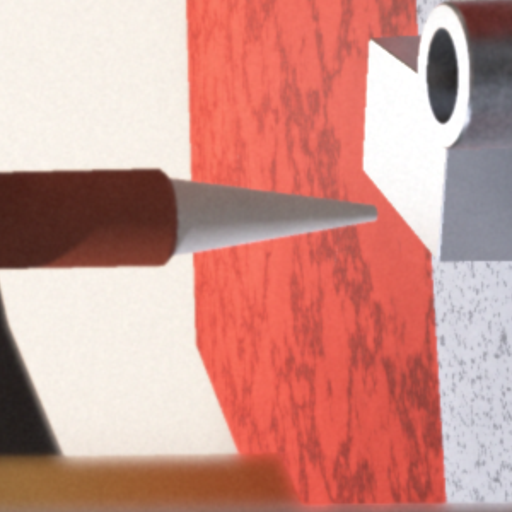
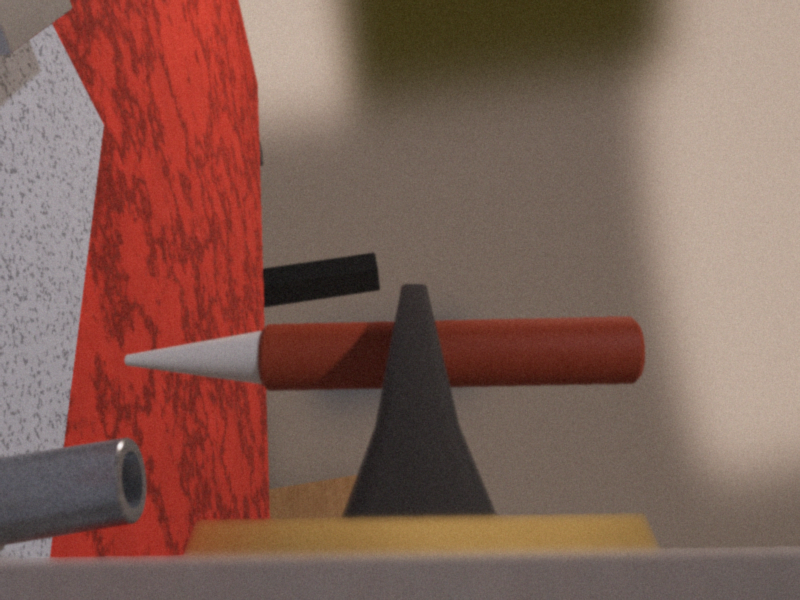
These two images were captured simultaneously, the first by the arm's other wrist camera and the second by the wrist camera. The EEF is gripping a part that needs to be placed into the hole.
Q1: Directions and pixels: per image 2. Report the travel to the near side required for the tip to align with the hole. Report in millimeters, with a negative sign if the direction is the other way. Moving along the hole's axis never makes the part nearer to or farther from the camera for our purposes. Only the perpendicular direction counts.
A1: -5.3
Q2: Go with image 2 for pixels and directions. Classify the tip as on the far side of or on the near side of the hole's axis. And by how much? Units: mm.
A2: near side, 5.3 mm
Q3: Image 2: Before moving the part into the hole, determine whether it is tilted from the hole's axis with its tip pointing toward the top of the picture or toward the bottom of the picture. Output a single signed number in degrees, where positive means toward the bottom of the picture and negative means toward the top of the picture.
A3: -7.8
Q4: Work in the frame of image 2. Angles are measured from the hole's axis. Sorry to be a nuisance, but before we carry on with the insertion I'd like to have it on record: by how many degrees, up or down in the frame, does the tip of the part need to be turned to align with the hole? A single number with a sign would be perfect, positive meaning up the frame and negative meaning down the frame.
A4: -7.8°
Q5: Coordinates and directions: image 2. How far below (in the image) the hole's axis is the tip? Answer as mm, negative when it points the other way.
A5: -23.0
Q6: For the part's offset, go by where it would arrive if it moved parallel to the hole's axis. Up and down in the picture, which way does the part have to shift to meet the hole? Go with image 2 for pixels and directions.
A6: Down
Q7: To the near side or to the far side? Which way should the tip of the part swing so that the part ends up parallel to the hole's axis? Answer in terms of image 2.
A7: near side
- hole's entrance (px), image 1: [441, 76]
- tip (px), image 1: [374, 212]
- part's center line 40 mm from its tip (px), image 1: [65, 219]
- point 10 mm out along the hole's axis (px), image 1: [347, 79]
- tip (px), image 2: [126, 360]
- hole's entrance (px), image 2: [132, 479]
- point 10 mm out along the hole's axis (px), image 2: [183, 471]
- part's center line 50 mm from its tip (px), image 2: [385, 354]
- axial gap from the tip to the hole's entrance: 3.2 mm
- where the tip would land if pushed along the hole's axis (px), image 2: [110, 362]
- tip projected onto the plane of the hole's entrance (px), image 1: [400, 212]
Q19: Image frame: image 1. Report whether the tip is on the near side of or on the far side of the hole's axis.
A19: far side
